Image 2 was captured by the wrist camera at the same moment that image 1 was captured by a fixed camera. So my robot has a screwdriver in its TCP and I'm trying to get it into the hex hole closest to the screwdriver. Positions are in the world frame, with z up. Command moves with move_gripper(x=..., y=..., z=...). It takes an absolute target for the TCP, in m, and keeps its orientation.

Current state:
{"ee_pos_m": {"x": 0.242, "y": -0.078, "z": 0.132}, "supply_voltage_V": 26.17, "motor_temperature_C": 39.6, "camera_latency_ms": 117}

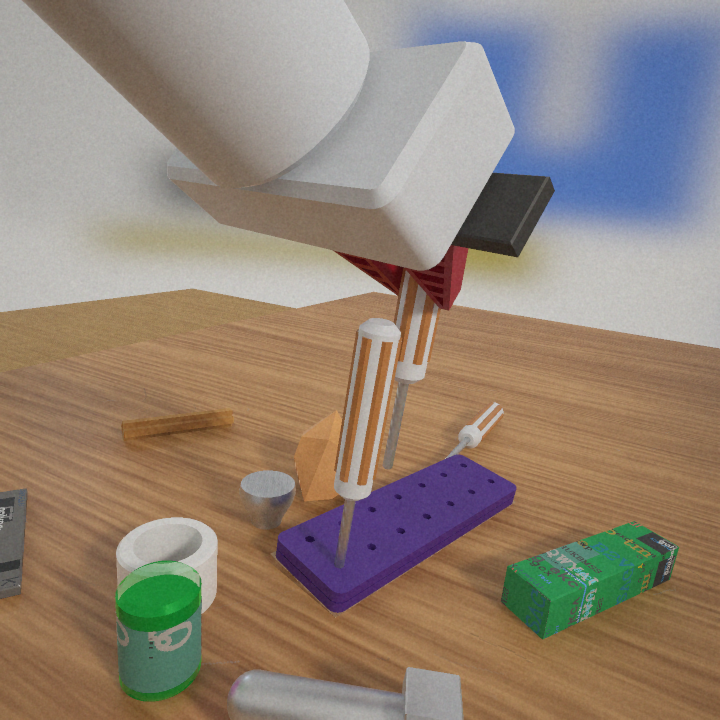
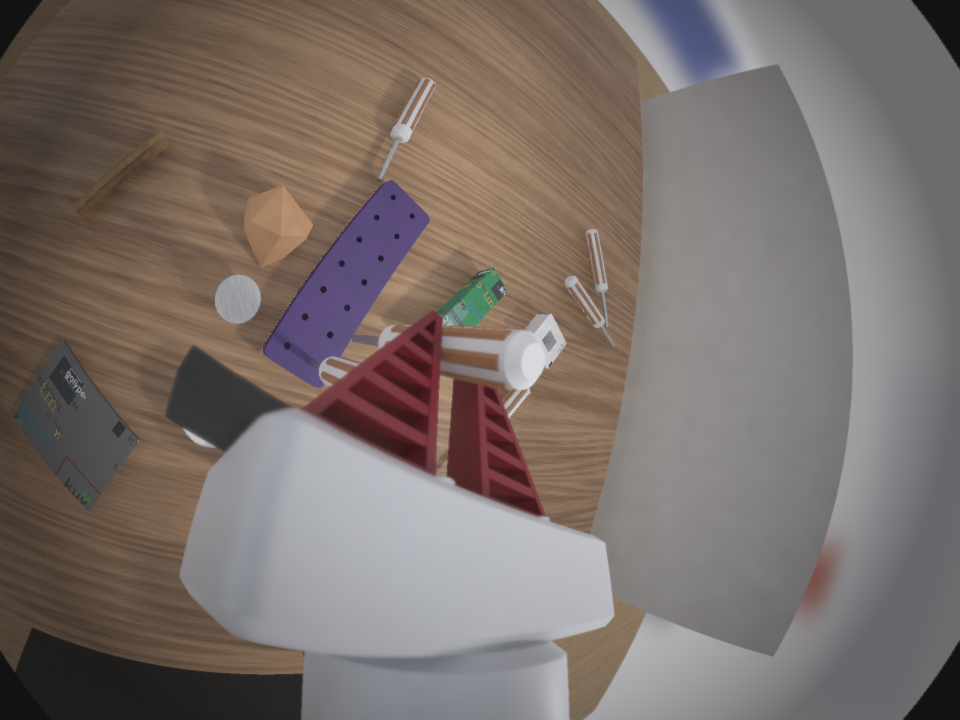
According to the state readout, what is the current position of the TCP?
{"x": 0.242, "y": -0.078, "z": 0.132}

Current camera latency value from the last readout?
117 ms

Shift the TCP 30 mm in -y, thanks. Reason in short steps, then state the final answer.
Now at {"x": 0.242, "y": -0.078, "z": 0.132}
Move by {"x": 0.000, "y": -0.030, "z": 0.000}
x: 0.242 + 0.000 = 0.242
y: -0.078 - 0.030 = -0.108
z: 0.132 + 0.000 = 0.132
Answer: move_gripper(x=0.242, y=-0.108, z=0.132)
